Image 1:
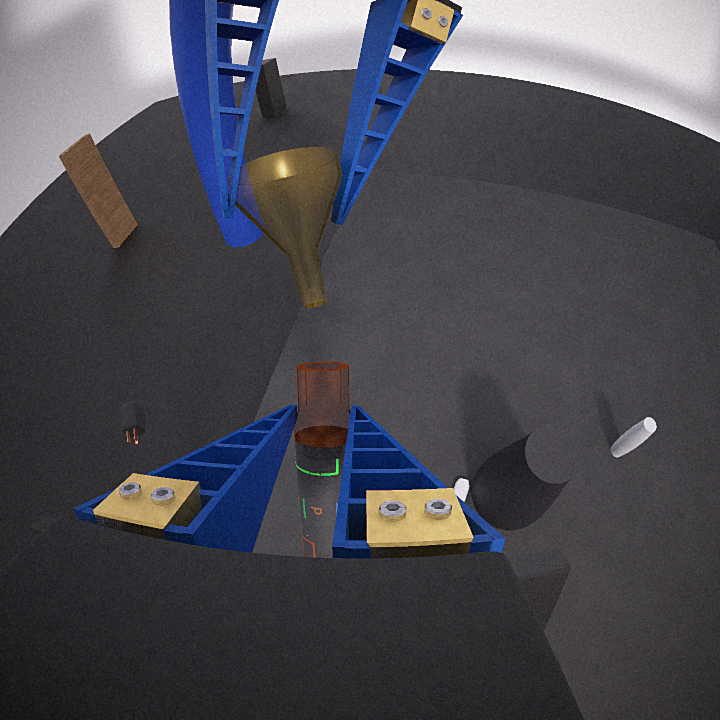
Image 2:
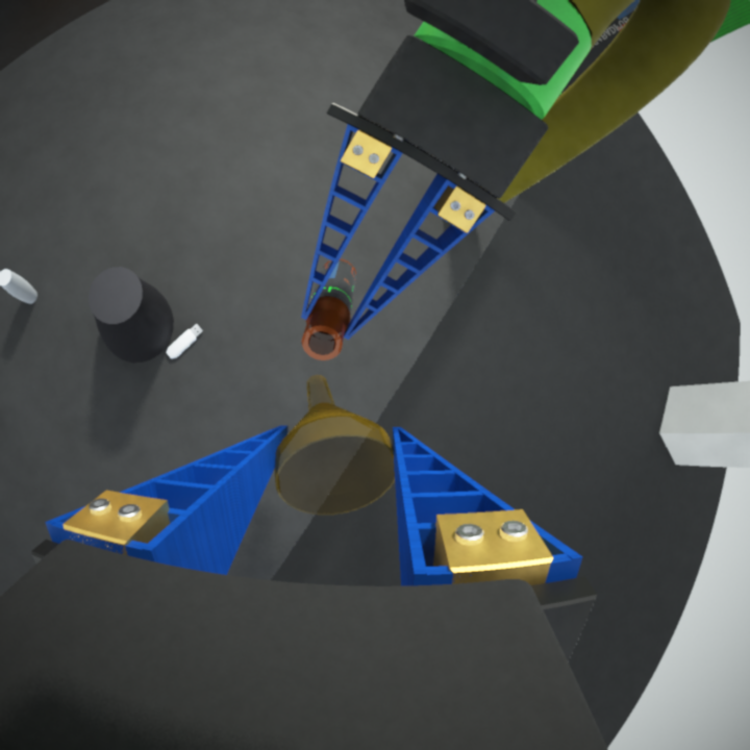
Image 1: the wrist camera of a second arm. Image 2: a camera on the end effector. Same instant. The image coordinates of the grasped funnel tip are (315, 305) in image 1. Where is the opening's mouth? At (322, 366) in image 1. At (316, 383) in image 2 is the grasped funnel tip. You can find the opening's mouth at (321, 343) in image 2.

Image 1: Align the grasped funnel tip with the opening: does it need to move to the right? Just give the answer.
yes
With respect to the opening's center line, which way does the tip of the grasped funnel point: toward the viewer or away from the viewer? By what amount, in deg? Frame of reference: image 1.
away, 6 degrees
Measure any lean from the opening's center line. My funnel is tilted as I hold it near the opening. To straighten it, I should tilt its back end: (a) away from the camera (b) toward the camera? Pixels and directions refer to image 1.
a
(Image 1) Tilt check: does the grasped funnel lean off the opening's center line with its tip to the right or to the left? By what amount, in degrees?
right, 13 degrees
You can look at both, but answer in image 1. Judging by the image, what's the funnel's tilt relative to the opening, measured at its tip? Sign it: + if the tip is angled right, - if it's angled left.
13°
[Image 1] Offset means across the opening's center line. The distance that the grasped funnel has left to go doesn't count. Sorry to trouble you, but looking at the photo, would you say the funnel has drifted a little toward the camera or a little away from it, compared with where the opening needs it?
away
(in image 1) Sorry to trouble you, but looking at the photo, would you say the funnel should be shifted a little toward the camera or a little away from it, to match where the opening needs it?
toward
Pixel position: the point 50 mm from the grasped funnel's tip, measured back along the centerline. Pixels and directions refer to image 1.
(288, 190)
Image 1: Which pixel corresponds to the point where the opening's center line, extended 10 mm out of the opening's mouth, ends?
(322, 341)
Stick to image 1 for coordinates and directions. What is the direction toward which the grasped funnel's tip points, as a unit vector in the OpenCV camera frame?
[0.22, 0.93, 0.28]
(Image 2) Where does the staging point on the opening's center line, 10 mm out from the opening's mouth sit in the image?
(319, 354)
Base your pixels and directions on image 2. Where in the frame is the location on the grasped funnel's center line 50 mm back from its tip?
(333, 459)
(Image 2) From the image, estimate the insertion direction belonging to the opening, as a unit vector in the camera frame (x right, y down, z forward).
[0.01, -0.59, 0.81]
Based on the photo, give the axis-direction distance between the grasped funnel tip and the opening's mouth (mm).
25 mm
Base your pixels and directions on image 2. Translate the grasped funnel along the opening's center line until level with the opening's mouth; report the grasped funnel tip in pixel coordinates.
(322, 354)
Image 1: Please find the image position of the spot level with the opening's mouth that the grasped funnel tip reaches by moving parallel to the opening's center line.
(316, 363)
